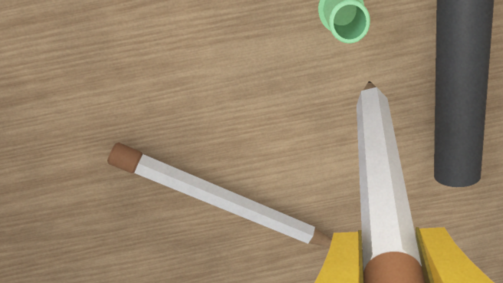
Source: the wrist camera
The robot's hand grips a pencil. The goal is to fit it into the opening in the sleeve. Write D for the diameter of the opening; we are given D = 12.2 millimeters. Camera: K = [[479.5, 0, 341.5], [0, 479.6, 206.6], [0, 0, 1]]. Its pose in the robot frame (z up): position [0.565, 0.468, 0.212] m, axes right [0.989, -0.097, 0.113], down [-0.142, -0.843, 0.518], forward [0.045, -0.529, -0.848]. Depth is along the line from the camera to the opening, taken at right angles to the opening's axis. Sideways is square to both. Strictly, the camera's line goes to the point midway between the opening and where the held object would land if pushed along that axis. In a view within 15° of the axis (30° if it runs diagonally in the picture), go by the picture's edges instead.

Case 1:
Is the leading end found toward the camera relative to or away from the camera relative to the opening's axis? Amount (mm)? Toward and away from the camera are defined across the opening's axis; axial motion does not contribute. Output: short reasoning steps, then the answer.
Leading end at (369, 82), opening at (349, 22)
Gap along the axis ≈ 6.4 mm
Pushed straight in, it lands at (366, 77)
Its miss has a component of 55.5 px away from the camera
Scale that way ≈ 2.63 px/mm
Offset = 55.5 / 2.63 = 21.1 mm
Answer: away, 21.1 mm

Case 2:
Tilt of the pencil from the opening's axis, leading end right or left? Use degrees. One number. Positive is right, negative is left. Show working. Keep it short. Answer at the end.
Leading end at (369, 82)
50 mm back along its center line: (376, 136)
If it were straight, that would be at (397, 133)
The difference has a component of 19.6 px left
At about 3.49 px/mm, that's 19.6 / 3.49 = 5.6 mm
Its rear end leans asin(5.6 / 50) = 6° that way, so its leading end points right
Answer: +6

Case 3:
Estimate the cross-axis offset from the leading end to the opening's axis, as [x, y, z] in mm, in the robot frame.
[-4.8, 21.1, 0.0]

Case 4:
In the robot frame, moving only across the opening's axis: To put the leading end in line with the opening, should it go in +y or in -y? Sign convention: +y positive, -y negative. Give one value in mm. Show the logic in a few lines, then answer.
Move right ≈ 5.0 mm, along [0.90, 0.44, 0.00]
Move away from the camera ≈ -21.1 mm, along [0.44, -0.90, 0.00]
y: 5.0 × 0.44 + -21.1 × -0.9 = 21.2 mm
Answer: +21.2

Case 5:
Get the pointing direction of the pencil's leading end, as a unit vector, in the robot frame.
[0.12, 0.00, -0.99]

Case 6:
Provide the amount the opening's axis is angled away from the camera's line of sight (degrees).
13 degrees

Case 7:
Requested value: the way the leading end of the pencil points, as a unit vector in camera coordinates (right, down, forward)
[0.01, -0.53, 0.85]

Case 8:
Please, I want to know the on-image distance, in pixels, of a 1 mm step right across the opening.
2.8

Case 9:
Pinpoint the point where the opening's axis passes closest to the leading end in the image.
(352, 25)
